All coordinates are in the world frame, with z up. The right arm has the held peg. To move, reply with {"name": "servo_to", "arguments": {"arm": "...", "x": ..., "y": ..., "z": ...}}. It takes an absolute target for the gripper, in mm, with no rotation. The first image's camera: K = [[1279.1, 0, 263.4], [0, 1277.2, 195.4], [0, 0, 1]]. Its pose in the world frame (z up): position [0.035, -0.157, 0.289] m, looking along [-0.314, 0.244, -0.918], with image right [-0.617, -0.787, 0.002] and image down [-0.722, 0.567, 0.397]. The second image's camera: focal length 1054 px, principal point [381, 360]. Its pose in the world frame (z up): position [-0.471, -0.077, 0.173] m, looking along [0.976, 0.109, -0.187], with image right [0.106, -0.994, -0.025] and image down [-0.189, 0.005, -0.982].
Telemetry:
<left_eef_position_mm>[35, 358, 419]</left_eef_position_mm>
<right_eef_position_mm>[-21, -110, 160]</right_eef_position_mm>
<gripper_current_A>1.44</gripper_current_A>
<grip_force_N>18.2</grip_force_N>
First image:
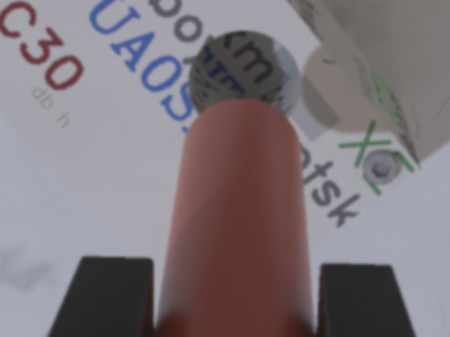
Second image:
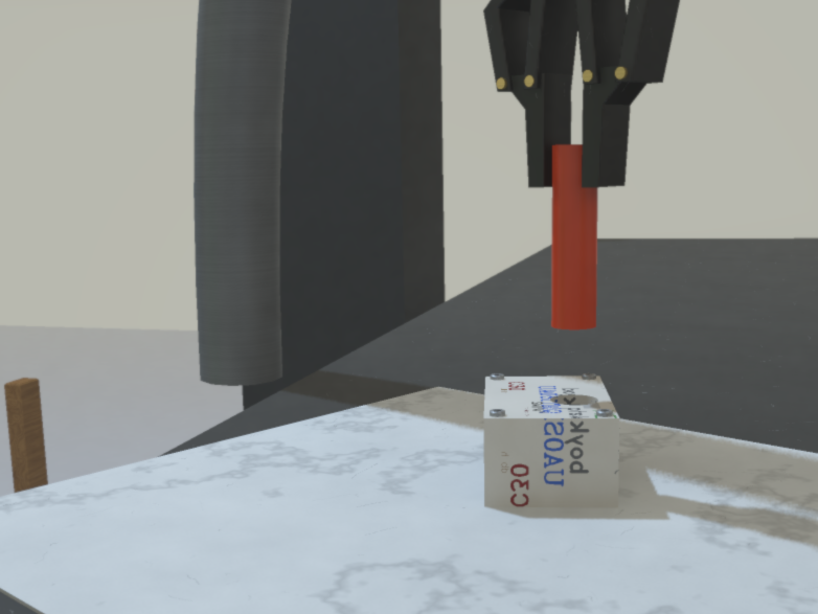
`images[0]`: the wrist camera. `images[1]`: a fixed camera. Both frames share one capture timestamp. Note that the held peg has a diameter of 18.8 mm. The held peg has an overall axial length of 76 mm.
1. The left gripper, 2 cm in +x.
{"name": "servo_to", "arguments": {"arm": "left", "x": 55, "y": 358, "z": 419}}
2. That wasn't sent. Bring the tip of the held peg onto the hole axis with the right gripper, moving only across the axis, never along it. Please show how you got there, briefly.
Now at [-21, -110, 160]
Move by [1, 0, 0]
x: -21 + 1 = -20
y: -110 + 0 = -110
z: 160 + 0 = 160
=> {"name": "servo_to", "arguments": {"arm": "right", "x": -20, "y": -110, "z": 160}}
